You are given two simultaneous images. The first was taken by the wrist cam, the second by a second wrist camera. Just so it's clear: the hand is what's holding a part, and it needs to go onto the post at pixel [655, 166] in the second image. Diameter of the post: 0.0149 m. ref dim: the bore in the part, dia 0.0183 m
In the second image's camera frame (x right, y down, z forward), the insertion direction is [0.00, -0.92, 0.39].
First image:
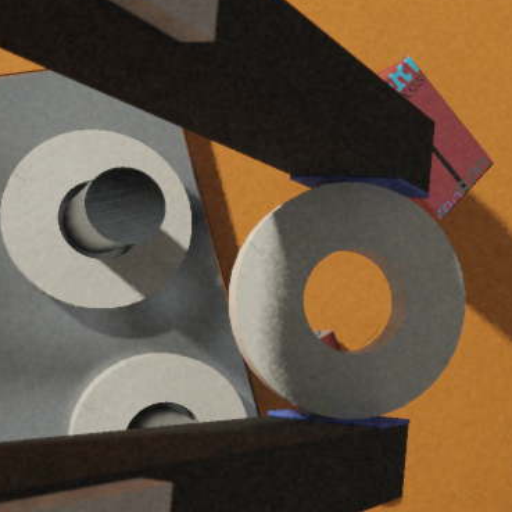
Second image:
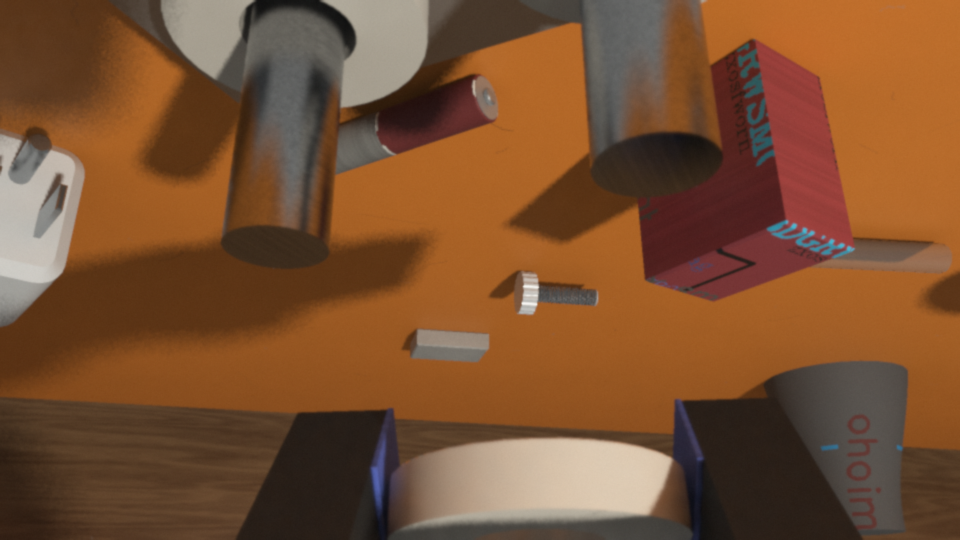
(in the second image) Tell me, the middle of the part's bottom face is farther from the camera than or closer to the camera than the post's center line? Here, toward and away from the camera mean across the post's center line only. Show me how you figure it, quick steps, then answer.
Leading end at x=535, y=481, post at x=655, y=166
Gap along the axis ≈ 30.2 mm
Pushed straight on, it lands at x=529, y=282
Its miss has a component of 104.6 px farther from the camera
Scale that way ≈ 3.15 px/mm
Offset = 104.6 / 3.15 = 33.2 mm
So: farther
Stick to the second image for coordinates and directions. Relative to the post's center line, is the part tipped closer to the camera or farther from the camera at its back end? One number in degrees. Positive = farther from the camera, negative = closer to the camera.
-7
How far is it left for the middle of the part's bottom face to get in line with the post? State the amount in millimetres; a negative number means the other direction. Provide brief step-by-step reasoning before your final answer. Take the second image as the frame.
Leading end at x=535, y=481, post at x=655, y=166
Gap along the axis ≈ 30.2 mm
Pushed straight on, it lands at x=529, y=282
Its miss has a component of 129.7 px left
Scale that way ≈ 7.45 px/mm
Offset = 129.7 / 7.45 = 17.4 mm
So: -17.4
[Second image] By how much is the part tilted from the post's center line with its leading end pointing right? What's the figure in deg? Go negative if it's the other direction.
-1
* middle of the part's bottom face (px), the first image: x=343, y=301
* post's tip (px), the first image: x=126, y=205
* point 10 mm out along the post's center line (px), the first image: x=134, y=200
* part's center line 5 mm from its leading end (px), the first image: x=350, y=301
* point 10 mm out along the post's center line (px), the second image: x=664, y=246
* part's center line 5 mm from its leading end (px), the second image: x=537, y=517
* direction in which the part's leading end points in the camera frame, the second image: [-0.01, -0.87, 0.49]
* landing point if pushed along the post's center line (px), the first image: x=290, y=300
